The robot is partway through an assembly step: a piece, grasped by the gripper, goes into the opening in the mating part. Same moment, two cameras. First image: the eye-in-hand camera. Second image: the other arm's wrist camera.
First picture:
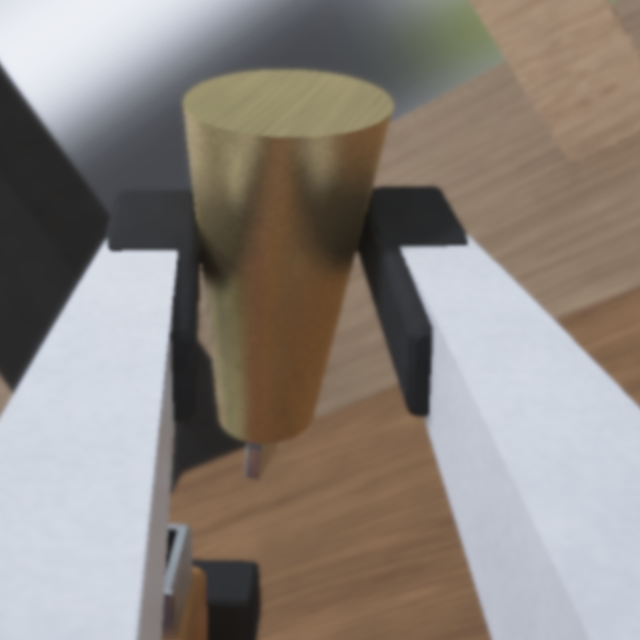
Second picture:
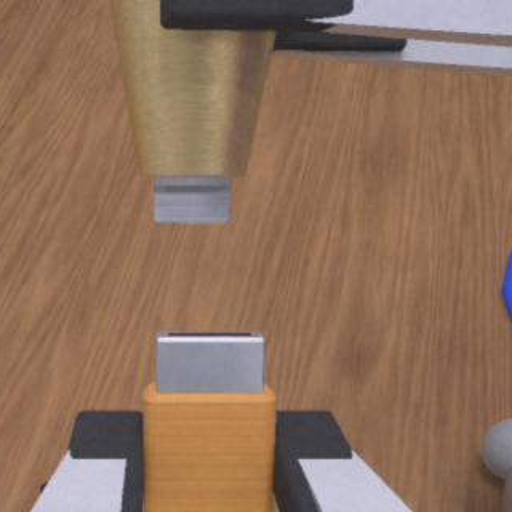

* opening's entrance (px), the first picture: (162, 554)
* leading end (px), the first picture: (263, 457)
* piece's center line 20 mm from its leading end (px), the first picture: (276, 284)
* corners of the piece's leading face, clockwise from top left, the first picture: (268, 435), (281, 438), (258, 480), (244, 477)
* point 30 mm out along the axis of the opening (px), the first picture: (152, 301)
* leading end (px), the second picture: (191, 222)
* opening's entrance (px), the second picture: (209, 334)
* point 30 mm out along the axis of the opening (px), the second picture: (213, 53)
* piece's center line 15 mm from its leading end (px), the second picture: (193, 93)
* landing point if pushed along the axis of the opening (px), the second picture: (190, 318)
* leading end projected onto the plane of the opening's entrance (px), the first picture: (264, 551)

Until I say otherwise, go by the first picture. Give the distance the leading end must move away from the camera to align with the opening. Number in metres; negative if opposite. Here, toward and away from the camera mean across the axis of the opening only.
-0.0002

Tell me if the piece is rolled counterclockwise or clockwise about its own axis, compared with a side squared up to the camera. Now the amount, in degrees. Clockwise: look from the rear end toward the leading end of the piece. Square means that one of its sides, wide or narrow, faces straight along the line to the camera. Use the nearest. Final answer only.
clockwise, 14°

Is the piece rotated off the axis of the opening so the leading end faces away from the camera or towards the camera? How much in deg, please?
away, 1°

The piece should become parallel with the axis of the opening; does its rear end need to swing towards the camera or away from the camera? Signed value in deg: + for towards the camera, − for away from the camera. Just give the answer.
-1

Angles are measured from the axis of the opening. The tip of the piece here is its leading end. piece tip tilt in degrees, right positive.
-4

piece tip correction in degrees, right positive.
4

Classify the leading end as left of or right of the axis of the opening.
right

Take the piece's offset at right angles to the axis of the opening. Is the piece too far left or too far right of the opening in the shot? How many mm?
Right, 11.1 mm

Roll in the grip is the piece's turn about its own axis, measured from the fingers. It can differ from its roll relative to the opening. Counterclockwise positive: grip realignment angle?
+18°

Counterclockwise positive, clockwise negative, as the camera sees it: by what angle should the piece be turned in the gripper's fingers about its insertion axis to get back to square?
18°

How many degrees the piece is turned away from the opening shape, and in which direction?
11° clockwise

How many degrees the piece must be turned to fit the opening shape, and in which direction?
11° counterclockwise
